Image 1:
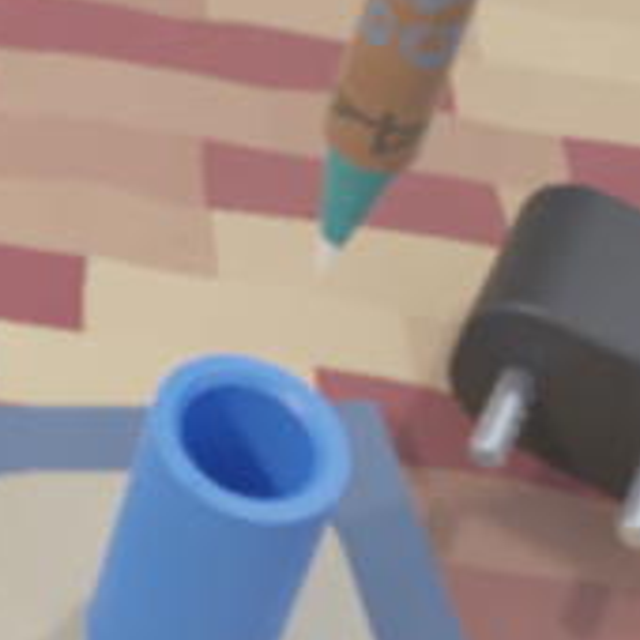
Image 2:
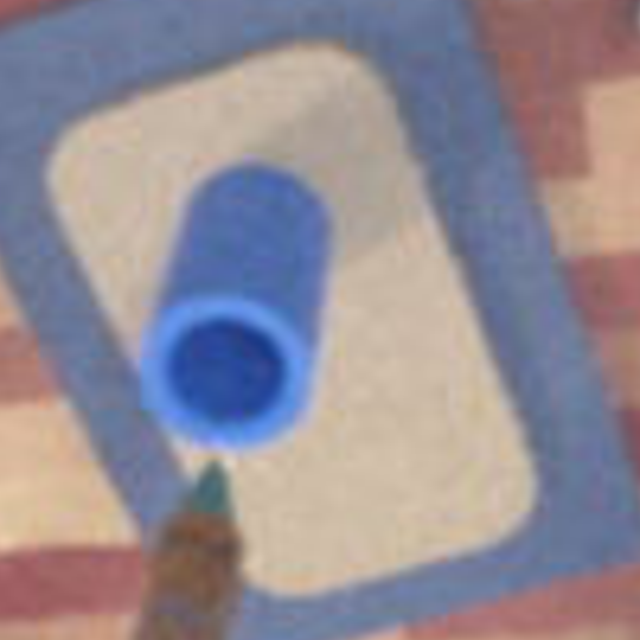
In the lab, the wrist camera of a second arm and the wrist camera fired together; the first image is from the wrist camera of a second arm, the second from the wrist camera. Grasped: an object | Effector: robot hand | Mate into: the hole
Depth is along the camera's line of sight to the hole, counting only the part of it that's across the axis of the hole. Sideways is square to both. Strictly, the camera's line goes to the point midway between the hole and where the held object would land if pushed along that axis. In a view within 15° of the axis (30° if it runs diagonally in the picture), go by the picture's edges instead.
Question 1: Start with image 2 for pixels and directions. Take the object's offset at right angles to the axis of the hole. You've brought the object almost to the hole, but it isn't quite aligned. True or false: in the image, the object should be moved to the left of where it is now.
True
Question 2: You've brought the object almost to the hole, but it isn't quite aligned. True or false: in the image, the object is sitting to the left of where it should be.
False
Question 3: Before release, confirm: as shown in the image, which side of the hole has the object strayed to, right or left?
Right
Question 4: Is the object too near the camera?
Yes
